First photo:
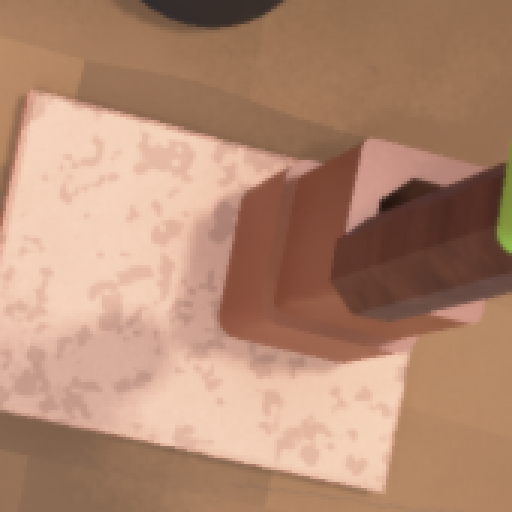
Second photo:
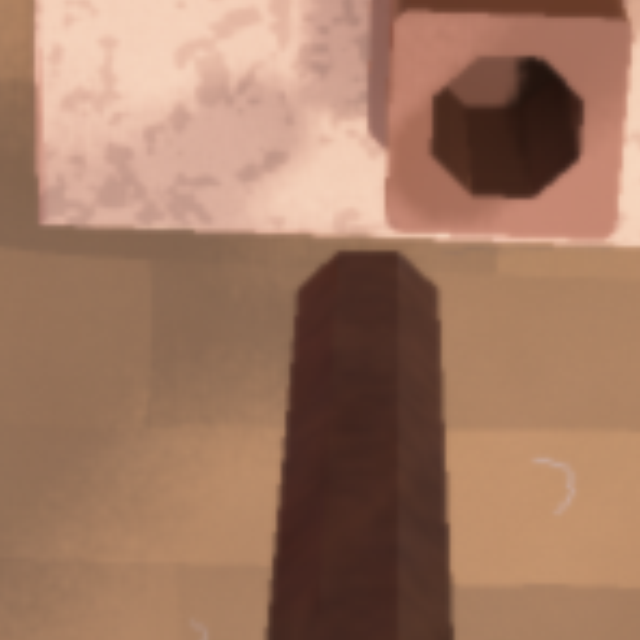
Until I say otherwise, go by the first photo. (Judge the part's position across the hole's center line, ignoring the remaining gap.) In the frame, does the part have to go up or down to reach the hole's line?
It has to go up in the frame.
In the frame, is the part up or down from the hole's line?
It's down from the line in the frame.
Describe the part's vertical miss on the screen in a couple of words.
Too far down
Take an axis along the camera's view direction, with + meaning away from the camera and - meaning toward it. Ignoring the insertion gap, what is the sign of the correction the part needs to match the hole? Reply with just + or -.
+
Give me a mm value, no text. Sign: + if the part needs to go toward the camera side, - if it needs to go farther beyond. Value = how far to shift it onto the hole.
-16
